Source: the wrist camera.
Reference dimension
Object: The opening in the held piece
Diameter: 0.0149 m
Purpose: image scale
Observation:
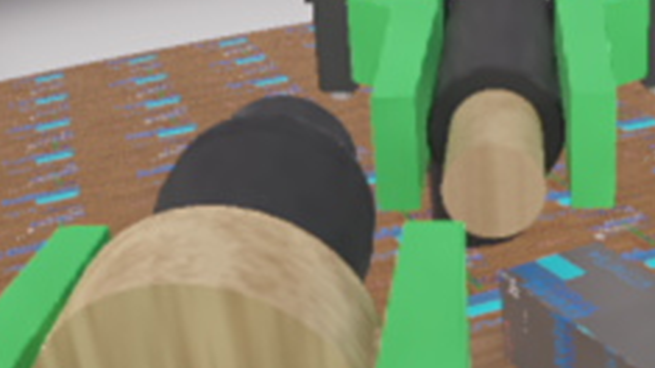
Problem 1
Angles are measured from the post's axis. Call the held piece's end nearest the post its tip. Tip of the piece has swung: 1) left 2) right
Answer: 1
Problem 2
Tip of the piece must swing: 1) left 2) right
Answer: 2
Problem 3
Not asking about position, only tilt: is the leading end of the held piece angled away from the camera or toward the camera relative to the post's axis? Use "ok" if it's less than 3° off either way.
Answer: ok
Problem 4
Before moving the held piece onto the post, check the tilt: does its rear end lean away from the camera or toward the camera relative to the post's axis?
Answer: Toward
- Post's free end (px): (493, 191)
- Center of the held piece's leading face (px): (285, 164)
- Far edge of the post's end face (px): (480, 235)
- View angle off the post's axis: 25°
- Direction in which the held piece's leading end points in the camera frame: [-0.07, -0.43, 0.90]
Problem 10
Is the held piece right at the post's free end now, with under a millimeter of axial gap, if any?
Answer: Yes
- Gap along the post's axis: 0.8 mm
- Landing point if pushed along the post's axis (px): (286, 162)
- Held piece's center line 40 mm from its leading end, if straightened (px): (211, 324)
